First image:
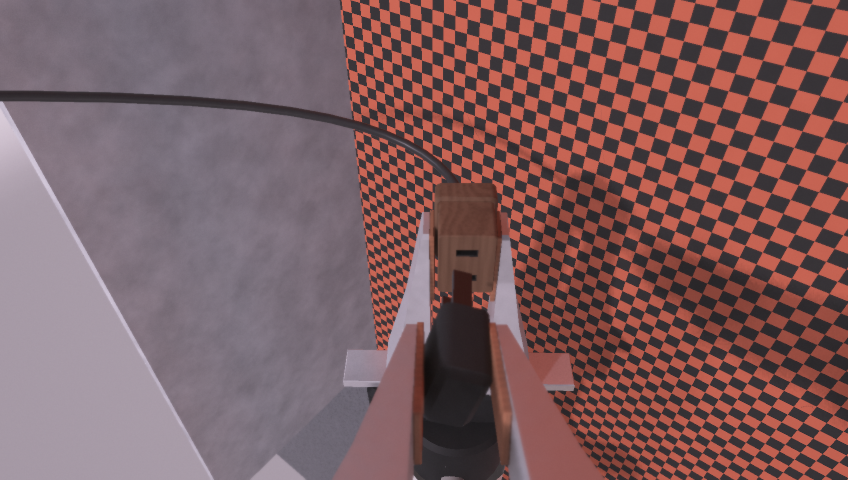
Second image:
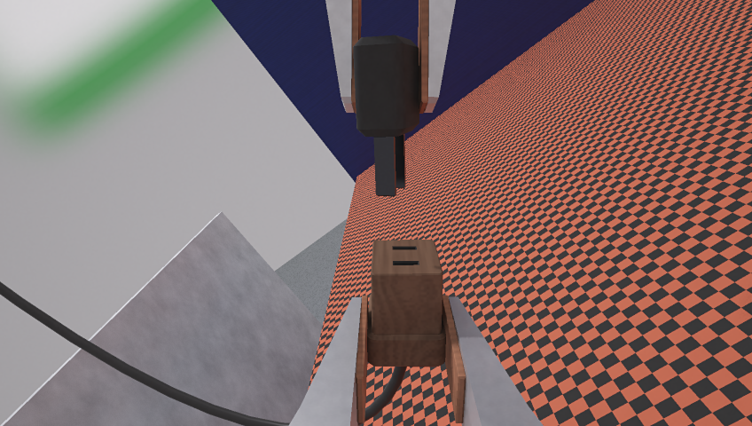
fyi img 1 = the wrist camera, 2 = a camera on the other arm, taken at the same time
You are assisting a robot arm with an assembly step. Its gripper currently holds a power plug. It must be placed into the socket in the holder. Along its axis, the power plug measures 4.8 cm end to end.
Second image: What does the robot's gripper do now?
Tilt the power plug's back end 3 deg nearer to the camera, pivoting on its tip. Roll it 16 deg anticlockwise, as seen from its back end. Move the power plug 4.5 mm to the right and 8.7 mm nearer to the camera. Then push it straight in.
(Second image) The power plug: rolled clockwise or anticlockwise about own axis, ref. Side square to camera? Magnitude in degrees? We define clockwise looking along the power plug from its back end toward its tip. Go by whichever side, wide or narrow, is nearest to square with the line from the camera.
clockwise, 16 deg
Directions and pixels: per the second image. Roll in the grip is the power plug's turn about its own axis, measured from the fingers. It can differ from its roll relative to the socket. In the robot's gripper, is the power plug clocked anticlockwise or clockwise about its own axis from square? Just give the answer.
clockwise
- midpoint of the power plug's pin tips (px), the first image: (456, 285)
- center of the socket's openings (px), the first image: (466, 265)
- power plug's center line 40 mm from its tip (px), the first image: (454, 381)
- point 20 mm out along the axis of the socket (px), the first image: (468, 306)
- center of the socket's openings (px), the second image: (405, 255)
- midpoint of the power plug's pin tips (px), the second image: (391, 191)
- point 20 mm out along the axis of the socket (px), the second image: (405, 195)
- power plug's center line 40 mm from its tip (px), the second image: (387, 64)
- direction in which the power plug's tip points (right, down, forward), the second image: [0.04, 0.97, 0.25]
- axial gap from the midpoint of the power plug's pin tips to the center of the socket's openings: 18.7 mm
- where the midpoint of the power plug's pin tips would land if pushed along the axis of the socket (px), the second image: (391, 245)
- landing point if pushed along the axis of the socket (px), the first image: (455, 248)
